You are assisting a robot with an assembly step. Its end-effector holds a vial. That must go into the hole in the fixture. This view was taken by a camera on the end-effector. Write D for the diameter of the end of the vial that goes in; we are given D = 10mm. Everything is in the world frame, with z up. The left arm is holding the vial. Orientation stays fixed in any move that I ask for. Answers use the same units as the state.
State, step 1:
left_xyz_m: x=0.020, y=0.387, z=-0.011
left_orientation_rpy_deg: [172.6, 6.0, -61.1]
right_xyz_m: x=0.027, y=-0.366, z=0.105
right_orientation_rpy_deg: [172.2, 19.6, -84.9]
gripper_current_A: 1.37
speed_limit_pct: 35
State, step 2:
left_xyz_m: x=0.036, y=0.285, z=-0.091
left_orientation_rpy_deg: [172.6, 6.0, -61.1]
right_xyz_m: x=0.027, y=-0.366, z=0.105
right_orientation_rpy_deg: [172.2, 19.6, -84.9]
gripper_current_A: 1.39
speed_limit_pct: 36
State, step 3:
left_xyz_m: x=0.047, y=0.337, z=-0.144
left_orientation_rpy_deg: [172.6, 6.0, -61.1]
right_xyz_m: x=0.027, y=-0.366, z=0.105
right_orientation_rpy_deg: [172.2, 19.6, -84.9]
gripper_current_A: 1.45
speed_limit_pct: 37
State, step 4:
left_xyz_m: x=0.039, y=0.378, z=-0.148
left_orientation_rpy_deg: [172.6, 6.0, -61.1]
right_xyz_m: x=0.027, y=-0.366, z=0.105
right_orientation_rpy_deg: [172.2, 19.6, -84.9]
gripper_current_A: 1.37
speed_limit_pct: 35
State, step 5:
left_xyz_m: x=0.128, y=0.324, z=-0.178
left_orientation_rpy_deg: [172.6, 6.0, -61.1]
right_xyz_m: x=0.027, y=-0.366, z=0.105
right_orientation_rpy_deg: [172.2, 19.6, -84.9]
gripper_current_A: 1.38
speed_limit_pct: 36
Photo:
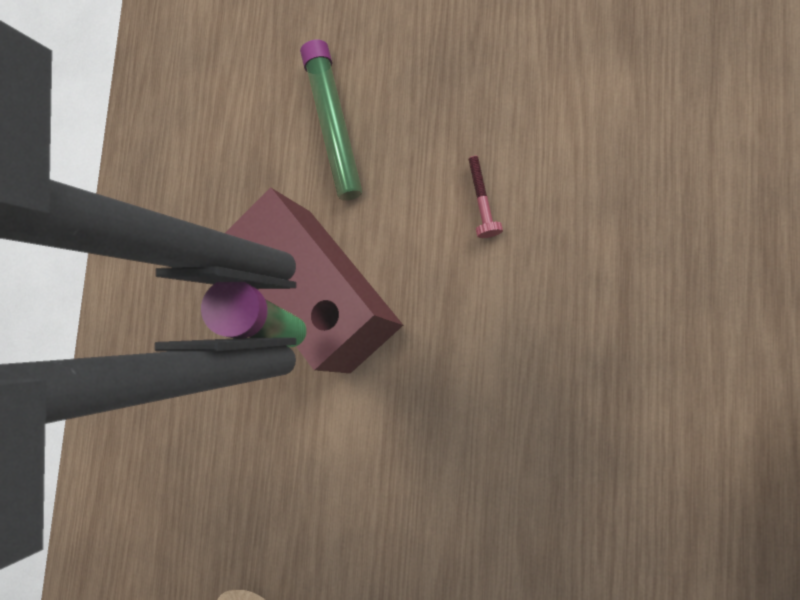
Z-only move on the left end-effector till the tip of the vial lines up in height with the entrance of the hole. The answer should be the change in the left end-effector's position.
x=0.000, y=0.000, z=-0.022

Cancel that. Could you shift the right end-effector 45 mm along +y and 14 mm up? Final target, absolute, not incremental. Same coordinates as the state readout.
x=0.027, y=-0.321, z=0.119

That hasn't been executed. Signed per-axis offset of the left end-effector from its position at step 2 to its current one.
x=0.092, y=0.039, z=-0.087
